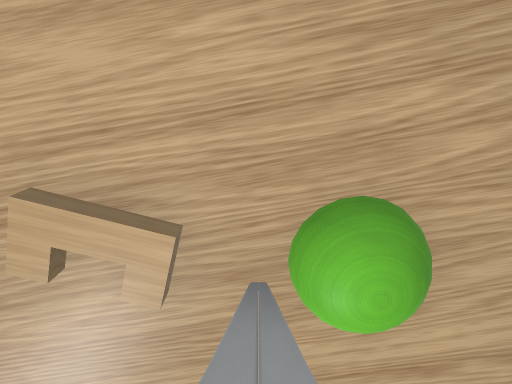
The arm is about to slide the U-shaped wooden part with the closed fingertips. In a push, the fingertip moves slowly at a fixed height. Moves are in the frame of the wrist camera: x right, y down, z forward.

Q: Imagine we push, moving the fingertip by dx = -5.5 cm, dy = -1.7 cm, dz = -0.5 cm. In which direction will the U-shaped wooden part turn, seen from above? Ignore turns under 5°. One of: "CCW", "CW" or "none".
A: none
